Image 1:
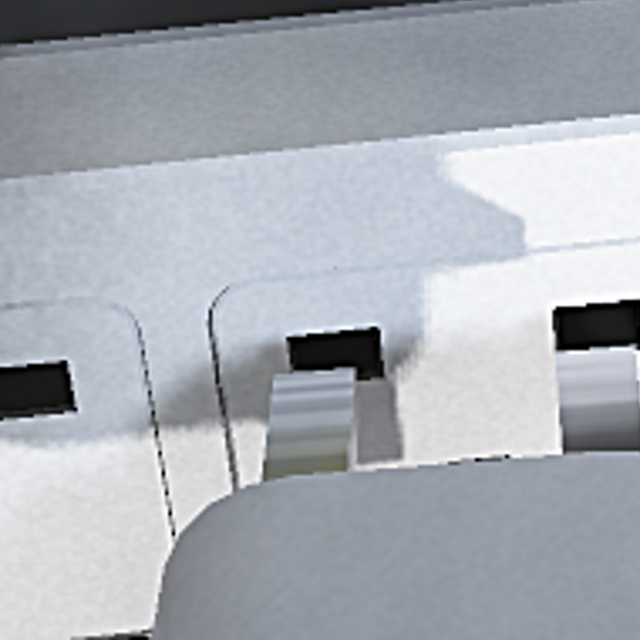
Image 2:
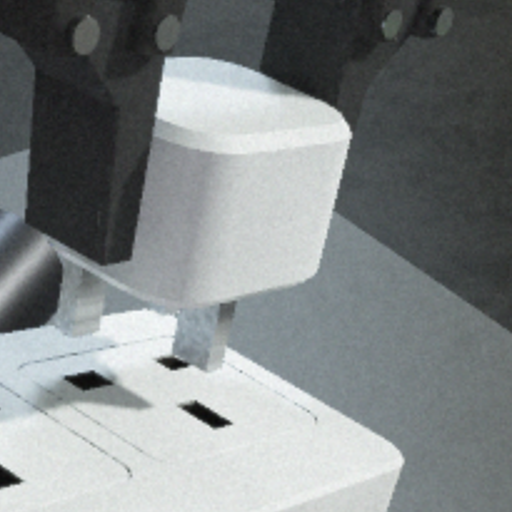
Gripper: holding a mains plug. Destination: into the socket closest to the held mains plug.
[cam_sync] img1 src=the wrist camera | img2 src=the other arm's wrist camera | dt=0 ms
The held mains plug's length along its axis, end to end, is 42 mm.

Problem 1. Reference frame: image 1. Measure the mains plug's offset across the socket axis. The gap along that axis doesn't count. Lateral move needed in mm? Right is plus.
1.1 mm
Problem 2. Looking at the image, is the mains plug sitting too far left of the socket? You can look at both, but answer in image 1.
Yes
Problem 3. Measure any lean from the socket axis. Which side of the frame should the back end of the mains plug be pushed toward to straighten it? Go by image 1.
Right
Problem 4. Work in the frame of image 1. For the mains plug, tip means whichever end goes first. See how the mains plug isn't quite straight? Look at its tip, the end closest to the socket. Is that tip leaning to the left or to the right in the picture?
Right
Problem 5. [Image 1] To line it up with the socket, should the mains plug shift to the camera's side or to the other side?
the other side
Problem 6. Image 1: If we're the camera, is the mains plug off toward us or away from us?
toward us
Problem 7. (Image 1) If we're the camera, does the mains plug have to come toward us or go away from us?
away from us
